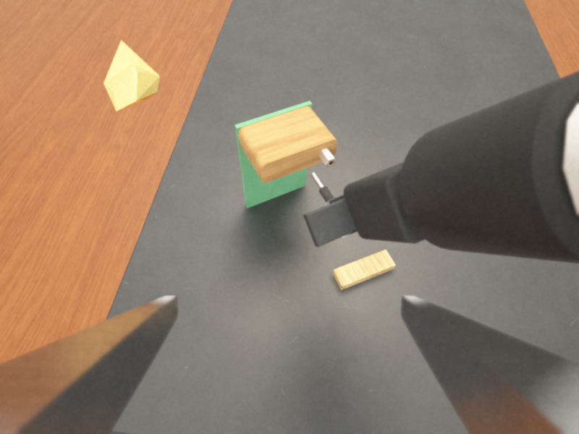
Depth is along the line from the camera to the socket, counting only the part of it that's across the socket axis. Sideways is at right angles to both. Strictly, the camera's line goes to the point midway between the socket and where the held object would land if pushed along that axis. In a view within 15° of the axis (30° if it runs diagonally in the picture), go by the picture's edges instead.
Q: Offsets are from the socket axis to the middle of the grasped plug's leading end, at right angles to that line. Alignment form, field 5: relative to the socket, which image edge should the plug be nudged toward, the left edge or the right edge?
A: Right edge
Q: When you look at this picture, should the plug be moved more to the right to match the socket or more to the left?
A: right
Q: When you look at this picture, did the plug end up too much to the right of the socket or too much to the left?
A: left
